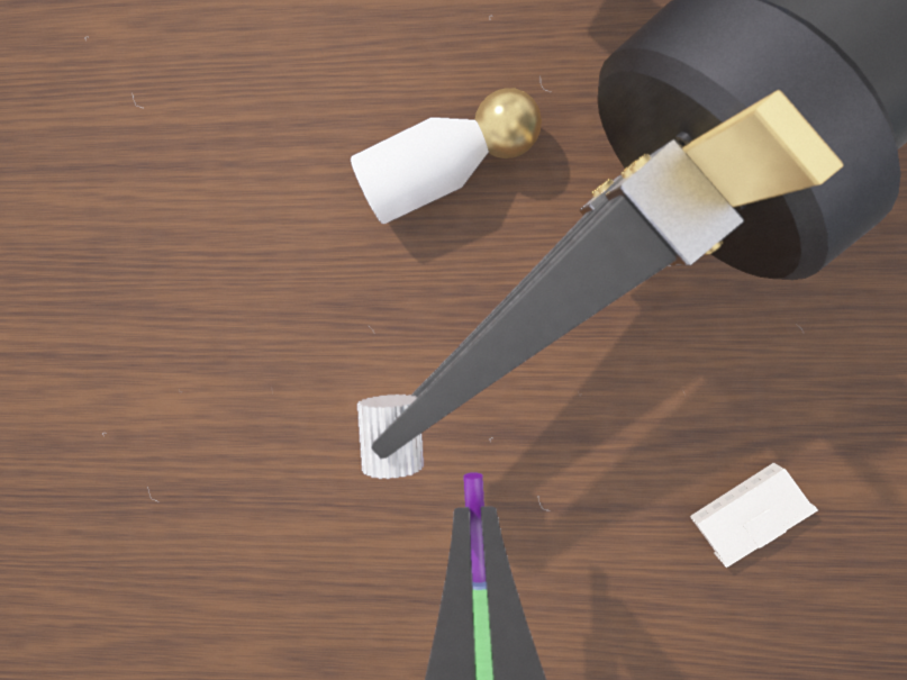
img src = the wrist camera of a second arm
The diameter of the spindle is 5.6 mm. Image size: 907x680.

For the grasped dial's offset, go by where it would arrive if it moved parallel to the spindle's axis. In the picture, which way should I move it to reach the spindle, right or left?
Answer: right
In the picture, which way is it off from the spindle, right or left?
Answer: left
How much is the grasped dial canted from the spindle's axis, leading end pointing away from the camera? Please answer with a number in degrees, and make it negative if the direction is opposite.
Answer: 0.0
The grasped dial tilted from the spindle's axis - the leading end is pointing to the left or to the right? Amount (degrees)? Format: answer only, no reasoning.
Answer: 0.0°
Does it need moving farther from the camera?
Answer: No.
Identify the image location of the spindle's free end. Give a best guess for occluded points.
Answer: [473, 475]
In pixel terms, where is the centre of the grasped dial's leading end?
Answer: [393, 467]
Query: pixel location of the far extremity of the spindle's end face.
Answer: [472, 472]
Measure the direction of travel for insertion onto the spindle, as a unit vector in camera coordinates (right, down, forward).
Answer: [0.06, 0.99, 0.08]
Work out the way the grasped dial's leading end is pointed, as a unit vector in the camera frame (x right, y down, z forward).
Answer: [0.06, 0.99, 0.08]
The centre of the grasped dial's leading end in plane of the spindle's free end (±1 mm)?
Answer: Yes
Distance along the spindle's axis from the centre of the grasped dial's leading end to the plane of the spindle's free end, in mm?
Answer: 0.2 mm
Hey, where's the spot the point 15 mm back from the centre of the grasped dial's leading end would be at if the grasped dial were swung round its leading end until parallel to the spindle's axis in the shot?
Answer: [389, 420]
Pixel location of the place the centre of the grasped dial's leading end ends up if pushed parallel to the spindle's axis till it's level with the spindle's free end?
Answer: [393, 468]
